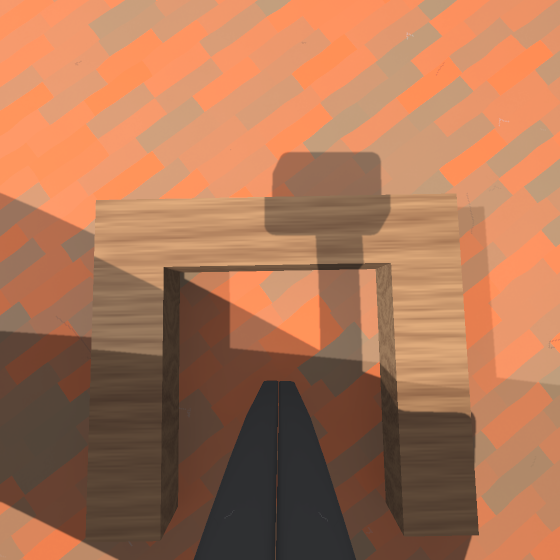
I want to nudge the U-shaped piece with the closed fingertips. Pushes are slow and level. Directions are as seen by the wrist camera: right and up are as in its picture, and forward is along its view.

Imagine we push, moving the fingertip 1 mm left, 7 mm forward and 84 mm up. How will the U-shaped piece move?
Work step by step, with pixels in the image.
The push goes from (278, 391) to (276, 163).
In the image, it goes mostly up.
The center of mass is at (278, 324).
The push's line passes through the center of mass.
Pushing up, through the center of mass, slides it with almost no turn.
Answer: It slides along with almost no turn.

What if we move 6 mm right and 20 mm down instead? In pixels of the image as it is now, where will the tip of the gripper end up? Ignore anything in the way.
(295, 446)
